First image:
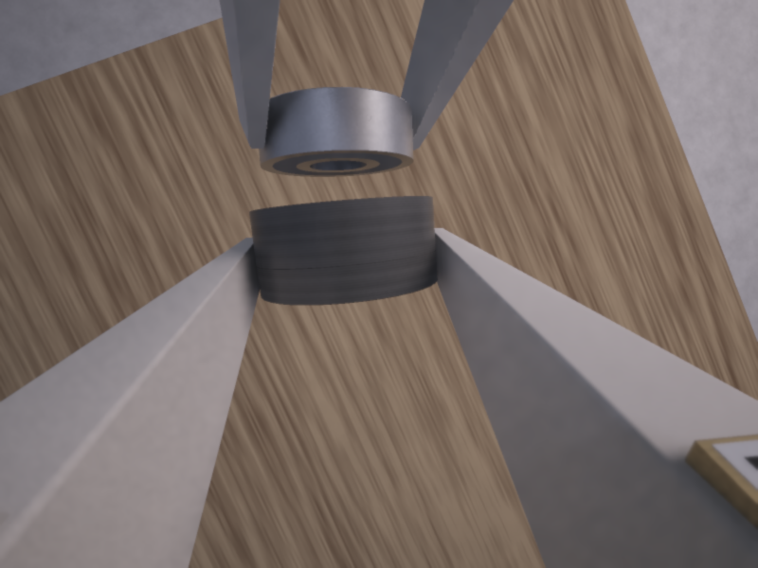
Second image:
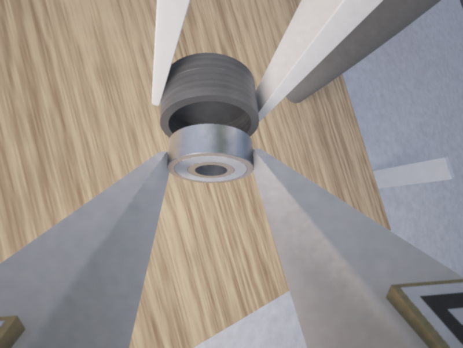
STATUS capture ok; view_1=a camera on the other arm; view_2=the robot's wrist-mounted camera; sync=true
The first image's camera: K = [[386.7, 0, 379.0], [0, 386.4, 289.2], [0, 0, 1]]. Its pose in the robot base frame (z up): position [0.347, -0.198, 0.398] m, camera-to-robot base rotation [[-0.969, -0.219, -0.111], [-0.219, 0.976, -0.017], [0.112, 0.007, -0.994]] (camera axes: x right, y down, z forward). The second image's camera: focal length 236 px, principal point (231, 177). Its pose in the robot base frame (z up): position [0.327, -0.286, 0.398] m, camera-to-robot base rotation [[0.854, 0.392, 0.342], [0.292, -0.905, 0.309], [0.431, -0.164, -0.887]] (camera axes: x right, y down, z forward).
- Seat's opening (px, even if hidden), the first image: (342, 205)
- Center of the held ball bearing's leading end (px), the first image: (338, 165)
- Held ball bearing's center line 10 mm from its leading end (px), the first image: (336, 131)
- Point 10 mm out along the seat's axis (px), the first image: (339, 171)
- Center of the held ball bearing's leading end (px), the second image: (211, 145)
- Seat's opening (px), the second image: (210, 126)
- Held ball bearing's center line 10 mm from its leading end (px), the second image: (211, 162)
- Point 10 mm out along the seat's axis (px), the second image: (211, 142)
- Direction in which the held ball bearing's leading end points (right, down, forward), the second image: [-0.02, -0.95, 0.32]
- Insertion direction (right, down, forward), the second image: [-0.06, -0.95, 0.32]
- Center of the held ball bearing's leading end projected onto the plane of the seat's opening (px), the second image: (210, 127)
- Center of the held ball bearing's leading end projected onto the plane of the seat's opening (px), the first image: (342, 205)

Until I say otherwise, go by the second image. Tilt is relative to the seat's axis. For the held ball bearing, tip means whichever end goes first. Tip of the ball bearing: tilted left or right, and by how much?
Right by 2°

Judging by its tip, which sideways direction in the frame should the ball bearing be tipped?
Left

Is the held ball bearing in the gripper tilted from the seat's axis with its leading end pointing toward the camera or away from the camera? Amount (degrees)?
0°

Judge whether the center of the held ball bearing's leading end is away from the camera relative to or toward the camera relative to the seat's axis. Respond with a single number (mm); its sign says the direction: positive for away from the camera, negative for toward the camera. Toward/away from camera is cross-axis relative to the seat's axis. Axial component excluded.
0.2

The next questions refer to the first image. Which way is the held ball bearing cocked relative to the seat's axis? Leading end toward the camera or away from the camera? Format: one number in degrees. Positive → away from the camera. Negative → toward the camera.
-1
